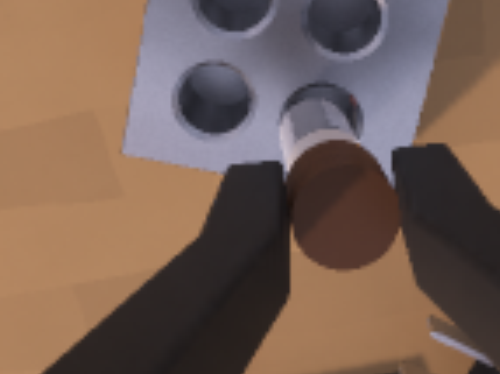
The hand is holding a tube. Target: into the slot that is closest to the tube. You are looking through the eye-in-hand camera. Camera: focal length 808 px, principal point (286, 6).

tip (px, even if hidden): (313, 130)
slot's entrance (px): (321, 123)
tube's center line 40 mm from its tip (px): (345, 215)
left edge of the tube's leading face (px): (282, 134)
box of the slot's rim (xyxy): [284, 88, 357, 156]
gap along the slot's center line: 1.8 mm
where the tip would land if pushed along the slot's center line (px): (313, 127)

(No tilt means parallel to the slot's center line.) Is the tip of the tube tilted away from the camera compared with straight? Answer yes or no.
yes

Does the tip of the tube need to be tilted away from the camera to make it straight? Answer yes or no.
no

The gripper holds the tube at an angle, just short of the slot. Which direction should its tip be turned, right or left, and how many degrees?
Right, 5.4 degrees

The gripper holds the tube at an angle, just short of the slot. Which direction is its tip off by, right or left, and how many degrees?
Left, 5.4 degrees

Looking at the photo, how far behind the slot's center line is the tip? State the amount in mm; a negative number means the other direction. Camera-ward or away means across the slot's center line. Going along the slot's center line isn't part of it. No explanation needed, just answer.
0.8
